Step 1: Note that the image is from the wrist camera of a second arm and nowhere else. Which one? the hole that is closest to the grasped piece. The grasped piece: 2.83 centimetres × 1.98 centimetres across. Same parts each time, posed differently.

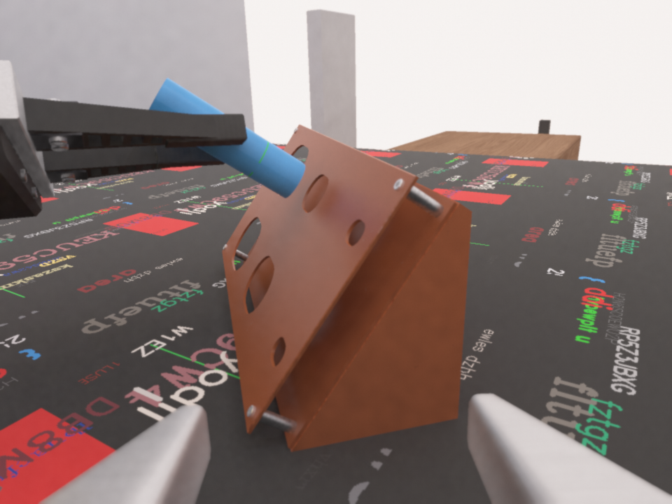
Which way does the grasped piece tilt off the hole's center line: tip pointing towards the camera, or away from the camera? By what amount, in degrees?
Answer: 0 degrees

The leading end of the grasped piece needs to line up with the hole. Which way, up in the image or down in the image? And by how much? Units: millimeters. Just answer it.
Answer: Down, 0.1 mm

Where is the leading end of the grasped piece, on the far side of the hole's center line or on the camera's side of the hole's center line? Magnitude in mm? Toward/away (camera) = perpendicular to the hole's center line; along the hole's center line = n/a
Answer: Far side, 9.5 mm

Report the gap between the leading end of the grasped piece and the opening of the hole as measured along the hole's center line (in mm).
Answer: 10.9 mm

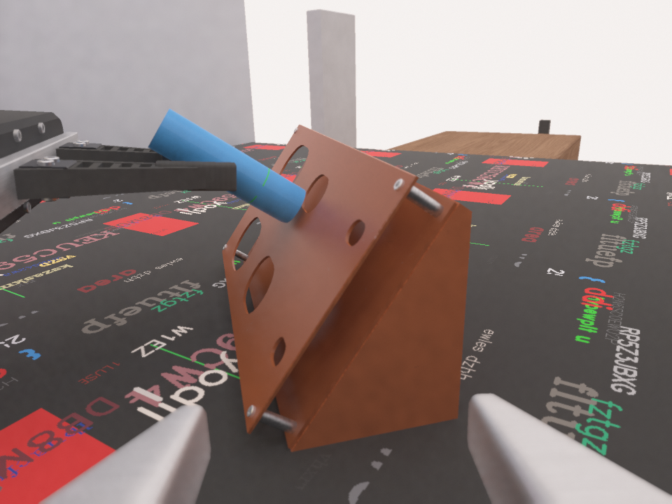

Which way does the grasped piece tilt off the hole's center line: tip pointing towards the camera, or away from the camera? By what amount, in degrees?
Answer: Away, 1 degree

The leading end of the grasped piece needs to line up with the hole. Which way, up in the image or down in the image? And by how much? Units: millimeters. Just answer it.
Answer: Up, 11.5 mm

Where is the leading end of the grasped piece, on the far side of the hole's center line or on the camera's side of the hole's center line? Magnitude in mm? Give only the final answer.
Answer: Far side, 10.2 mm

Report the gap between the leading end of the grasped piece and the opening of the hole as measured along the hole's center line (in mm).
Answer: 4.0 mm
